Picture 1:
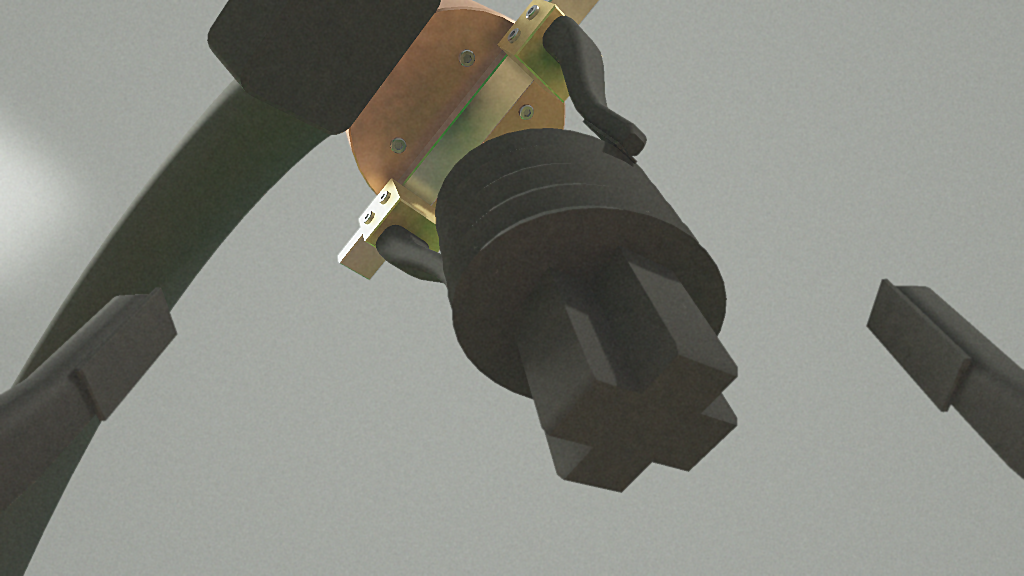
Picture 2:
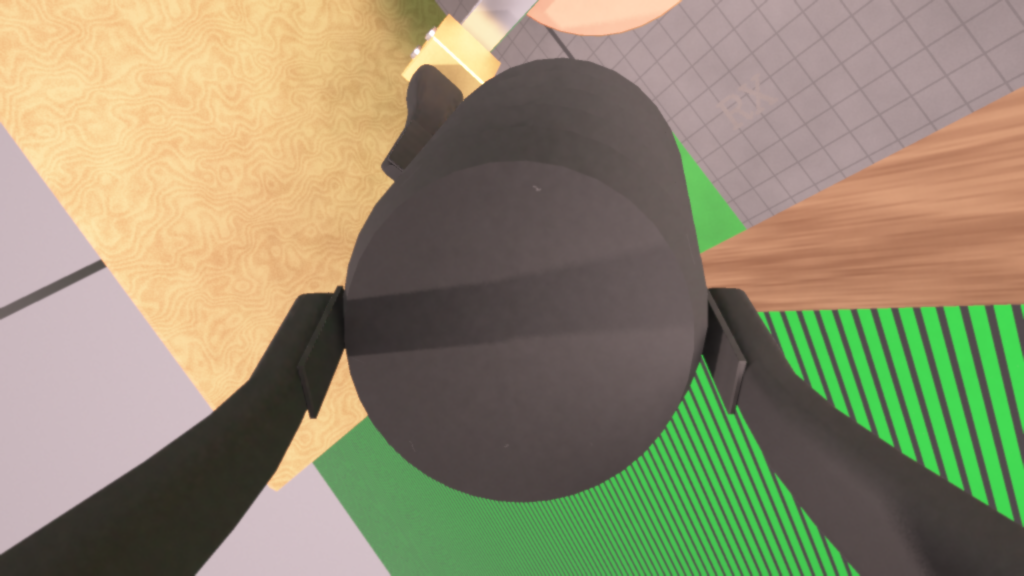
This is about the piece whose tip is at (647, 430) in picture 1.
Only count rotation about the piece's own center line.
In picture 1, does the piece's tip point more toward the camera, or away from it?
Toward

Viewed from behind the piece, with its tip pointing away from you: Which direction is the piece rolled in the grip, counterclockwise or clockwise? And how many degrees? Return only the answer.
Clockwise, 13°

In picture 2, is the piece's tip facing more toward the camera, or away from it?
Away

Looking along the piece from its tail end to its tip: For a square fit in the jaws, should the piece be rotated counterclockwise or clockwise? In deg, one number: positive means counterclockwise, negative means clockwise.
13
